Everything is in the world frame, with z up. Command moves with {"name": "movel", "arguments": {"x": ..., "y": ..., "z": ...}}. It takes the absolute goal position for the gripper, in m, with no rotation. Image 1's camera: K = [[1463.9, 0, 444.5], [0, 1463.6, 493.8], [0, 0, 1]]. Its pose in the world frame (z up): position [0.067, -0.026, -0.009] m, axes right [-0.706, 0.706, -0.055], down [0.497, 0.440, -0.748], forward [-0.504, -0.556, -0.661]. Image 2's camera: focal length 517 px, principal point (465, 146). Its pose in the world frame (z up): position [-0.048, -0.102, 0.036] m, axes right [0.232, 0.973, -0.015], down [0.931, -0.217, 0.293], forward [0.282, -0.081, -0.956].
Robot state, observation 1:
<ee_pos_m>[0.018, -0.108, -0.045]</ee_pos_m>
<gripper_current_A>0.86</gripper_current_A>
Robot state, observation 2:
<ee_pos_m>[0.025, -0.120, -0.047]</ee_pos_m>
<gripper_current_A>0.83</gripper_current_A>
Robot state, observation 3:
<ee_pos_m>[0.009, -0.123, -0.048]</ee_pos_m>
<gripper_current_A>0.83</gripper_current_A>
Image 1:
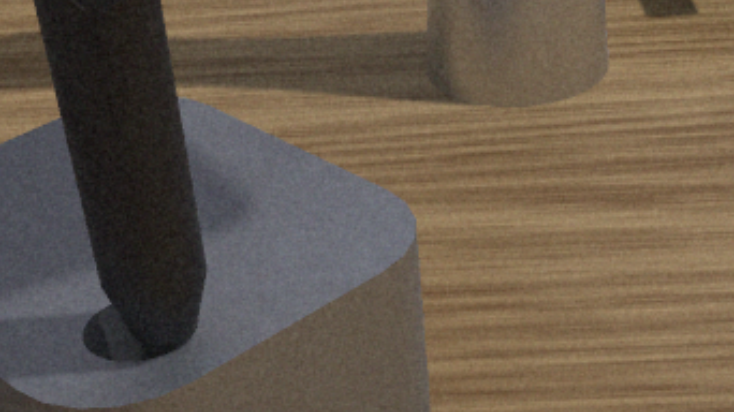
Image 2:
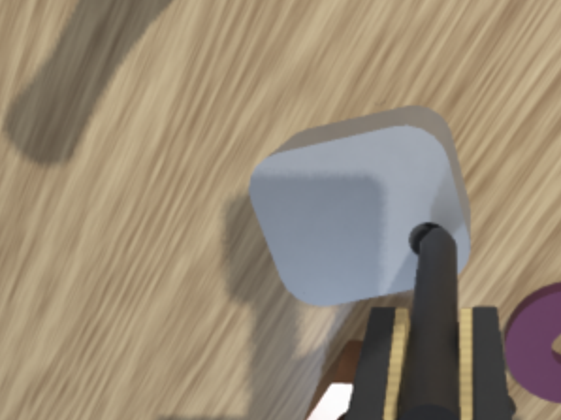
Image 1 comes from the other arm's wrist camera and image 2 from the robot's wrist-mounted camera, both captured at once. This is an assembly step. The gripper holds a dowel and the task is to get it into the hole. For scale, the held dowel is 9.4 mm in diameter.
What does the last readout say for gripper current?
0.83 A
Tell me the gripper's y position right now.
-0.123 m
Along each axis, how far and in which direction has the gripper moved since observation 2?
[-0.016, -0.003, -0.001]
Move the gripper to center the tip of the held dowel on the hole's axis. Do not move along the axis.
{"name": "movel", "arguments": {"x": 0.010, "y": -0.126, "z": -0.048}}
